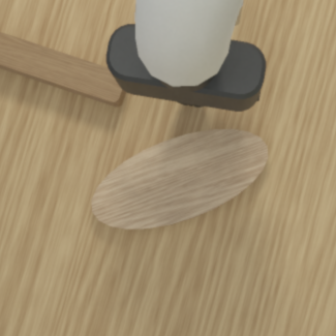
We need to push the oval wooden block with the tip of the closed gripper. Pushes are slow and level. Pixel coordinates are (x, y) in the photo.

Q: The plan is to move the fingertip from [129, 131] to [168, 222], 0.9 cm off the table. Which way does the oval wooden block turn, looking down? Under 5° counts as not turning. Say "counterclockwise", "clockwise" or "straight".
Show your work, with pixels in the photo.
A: In the photo, it goes mostly down.
The center of mass is at [180, 179].
The push's line passes left of the center of mass.
Pushing down, left of the center of mass, turns it counterclockwise.
Answer: counterclockwise
